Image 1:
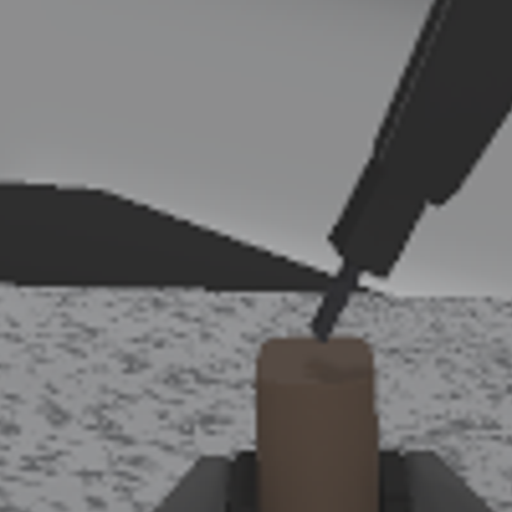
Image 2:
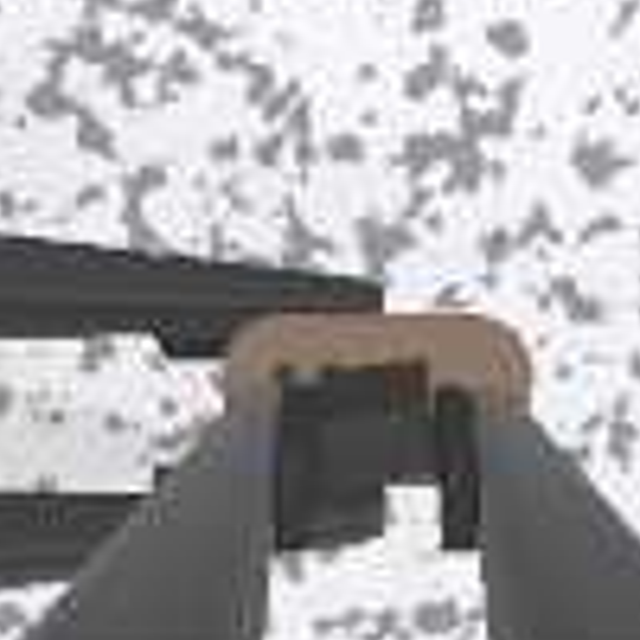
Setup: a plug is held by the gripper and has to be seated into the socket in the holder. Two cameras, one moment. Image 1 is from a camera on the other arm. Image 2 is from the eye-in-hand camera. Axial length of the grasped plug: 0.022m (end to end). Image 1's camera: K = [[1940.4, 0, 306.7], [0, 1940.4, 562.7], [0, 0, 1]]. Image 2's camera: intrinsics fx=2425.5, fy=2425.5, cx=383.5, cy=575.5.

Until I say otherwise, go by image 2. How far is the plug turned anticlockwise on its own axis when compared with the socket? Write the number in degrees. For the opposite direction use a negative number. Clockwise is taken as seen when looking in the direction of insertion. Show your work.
Across its tip, its midline runs from x=346, y=374 to x=405, y=366
Matched to the socket, that would run from x=346, y=370 to x=406, y=370
So it's rolled about 7° anticlockwise
So: 7
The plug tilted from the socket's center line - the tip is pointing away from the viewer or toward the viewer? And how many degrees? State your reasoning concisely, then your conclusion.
Tip at x=376, y=370
20 mm back along its center line: x=375, y=441
If it were straight, that would be at x=373, y=292
The difference has a component of 138.5 px toward the viewer
At about 14.26 px/mm, that's 138.5 / 14.26 = 9.7 mm
Its tail end leans asin(9.7 / 20) = 29° that way, so its tip points away from the viewer
So: 29° away
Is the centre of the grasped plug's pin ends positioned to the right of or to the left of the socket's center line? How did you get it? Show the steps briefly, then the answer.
Tip at x=376, y=370, socket at x=306, y=374
Gap along the axis ≈ 1.9 mm
Pushed straight in, it lands at x=376, y=377
Its miss has a component of 69.2 px to the right
Scale that way ≈ 13.05 px/mm
Offset = 69.2 / 13.05 = 5.3 mm
So: Right
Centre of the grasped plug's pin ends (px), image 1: x=316, y=335
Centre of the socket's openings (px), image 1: x=315, y=369
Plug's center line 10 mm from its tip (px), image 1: x=371, y=231
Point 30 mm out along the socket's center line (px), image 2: x=289, y=252
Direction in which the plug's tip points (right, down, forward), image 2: [0.00, -0.32, 0.95]
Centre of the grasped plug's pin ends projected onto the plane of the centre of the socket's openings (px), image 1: x=317, y=357
